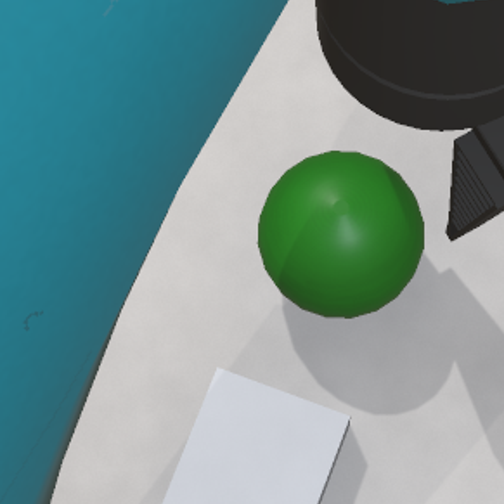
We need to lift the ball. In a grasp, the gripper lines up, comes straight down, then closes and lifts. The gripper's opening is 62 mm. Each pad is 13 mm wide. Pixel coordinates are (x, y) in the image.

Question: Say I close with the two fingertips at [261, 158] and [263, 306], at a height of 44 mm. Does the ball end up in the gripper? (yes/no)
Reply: no
